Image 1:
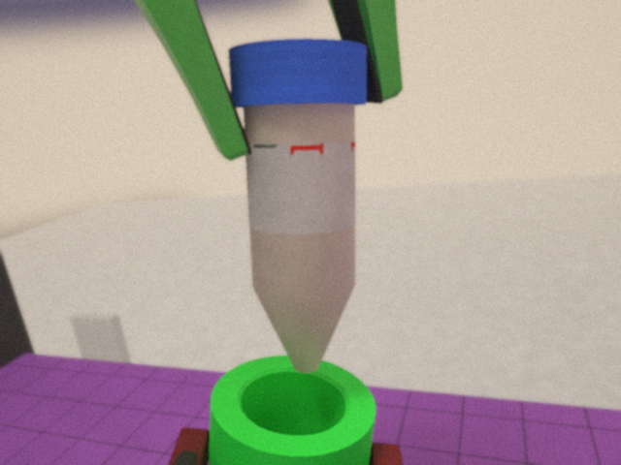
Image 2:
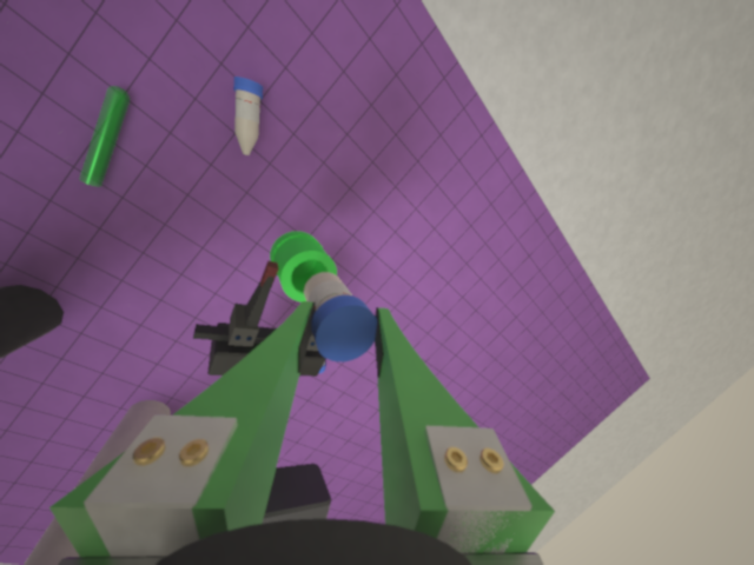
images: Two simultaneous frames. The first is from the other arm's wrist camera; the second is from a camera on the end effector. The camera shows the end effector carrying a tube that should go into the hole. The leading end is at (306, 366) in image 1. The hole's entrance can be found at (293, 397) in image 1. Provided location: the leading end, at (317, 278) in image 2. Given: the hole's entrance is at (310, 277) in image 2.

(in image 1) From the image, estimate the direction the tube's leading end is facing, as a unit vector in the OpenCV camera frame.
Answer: [0.02, 0.97, 0.22]
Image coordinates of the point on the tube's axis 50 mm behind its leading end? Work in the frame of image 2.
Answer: (334, 308)
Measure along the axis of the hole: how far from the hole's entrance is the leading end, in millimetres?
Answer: 8 mm
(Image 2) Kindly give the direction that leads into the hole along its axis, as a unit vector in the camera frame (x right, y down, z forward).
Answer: [-0.45, -0.40, 0.80]
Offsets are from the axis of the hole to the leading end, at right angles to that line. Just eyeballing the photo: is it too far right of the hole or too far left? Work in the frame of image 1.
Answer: It's too far right.
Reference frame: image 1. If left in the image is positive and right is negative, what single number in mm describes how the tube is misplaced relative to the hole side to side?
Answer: -3 mm
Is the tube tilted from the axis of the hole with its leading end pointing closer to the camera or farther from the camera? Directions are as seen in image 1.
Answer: closer
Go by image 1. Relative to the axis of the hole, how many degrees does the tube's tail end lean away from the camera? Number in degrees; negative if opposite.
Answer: 2.6
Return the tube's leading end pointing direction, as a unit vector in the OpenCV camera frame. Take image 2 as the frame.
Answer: [-0.38, -0.34, 0.86]
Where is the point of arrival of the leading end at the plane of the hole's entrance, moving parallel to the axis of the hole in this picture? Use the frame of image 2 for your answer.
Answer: (314, 274)
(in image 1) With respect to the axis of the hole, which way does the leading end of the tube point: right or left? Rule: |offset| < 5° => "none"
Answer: right
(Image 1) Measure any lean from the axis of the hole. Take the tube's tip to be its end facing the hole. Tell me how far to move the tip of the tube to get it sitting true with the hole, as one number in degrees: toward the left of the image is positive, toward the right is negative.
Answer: 6.1°
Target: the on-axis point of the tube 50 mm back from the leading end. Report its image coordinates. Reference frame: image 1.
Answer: (301, 176)
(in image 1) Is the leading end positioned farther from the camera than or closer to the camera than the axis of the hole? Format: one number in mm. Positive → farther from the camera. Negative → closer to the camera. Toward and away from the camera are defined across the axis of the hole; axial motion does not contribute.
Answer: 3
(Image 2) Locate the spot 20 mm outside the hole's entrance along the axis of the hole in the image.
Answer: (317, 289)
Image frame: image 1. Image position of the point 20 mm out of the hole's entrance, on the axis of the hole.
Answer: (299, 328)
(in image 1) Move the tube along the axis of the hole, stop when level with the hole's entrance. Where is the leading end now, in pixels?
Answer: (304, 391)
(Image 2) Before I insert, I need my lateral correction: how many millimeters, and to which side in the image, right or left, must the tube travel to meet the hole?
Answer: 4 mm, left
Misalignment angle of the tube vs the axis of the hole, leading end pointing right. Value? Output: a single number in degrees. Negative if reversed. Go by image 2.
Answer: 4.2
